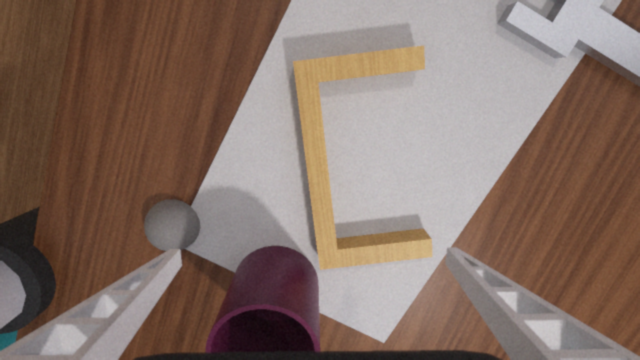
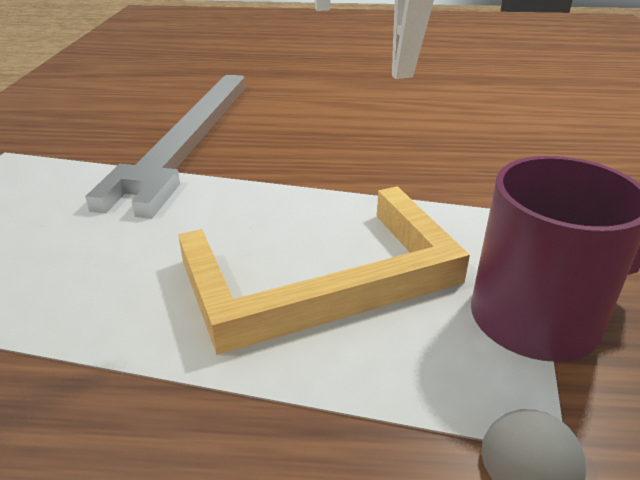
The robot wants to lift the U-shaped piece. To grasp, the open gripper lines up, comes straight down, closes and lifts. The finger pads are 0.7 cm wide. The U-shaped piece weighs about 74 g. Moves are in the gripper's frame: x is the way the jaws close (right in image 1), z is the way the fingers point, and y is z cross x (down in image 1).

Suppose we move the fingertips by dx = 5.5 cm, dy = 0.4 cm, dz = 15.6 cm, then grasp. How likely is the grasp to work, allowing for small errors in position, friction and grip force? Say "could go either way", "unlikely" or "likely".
unlikely

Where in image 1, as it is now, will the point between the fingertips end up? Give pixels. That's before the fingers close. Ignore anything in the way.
(381, 172)

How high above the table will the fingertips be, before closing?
1.0 cm
